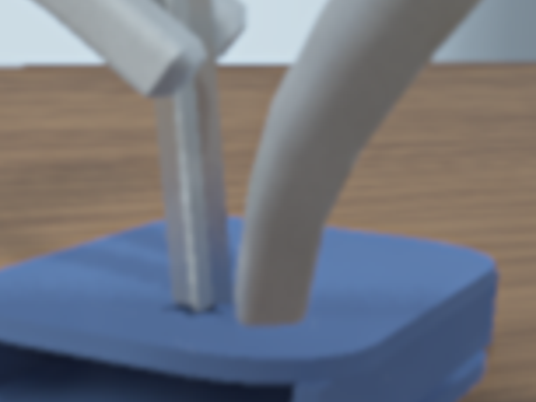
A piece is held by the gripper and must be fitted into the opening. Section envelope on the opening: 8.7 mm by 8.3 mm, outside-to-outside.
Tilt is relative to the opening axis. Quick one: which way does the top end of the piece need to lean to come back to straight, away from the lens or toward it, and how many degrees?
Away from the lens, 14°

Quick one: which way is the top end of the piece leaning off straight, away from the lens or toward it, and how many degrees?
Toward the lens, 14°

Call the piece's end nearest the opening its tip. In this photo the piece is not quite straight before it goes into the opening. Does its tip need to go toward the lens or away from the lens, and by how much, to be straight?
Toward the lens, 14°

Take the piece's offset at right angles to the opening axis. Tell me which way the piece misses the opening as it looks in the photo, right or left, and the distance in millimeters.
Right, 1 millimeter

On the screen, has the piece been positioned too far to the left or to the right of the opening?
It has been positioned too far to the right.

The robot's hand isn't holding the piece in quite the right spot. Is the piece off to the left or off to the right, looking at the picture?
It's off to the right.

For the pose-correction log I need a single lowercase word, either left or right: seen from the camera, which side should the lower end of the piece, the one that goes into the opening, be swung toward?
left
